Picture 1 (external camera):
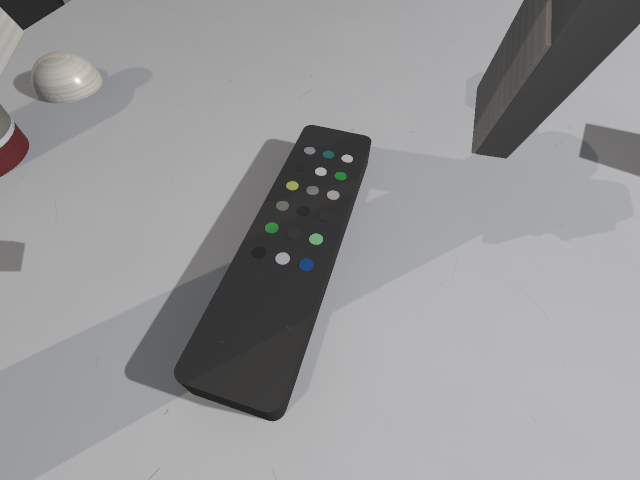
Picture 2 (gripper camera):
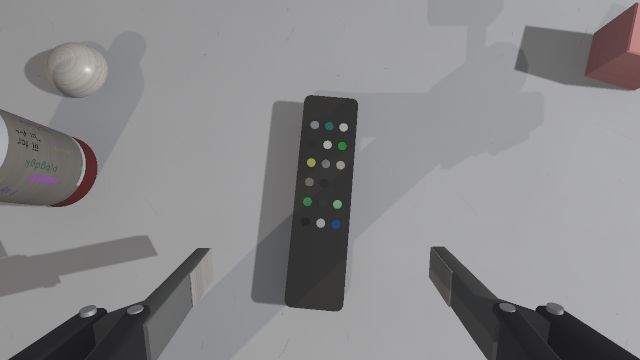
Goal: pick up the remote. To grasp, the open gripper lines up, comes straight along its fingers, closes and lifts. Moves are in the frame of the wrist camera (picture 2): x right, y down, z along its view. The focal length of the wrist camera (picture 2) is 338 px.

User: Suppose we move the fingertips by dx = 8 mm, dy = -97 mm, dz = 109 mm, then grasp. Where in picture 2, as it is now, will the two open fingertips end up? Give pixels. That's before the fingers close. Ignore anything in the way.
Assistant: [265, 110] and [396, 109]

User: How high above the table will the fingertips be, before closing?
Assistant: 26 mm

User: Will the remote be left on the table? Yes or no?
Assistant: Yes

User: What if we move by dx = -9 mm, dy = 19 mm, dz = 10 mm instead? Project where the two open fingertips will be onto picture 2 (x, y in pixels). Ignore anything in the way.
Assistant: [201, 295] and [406, 294]

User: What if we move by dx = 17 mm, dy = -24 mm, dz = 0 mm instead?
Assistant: [247, 214] and [464, 213]

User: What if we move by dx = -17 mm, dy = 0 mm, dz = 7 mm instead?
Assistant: [182, 259] and [391, 258]

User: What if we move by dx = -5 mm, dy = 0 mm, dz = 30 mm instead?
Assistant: [220, 250] and [403, 249]
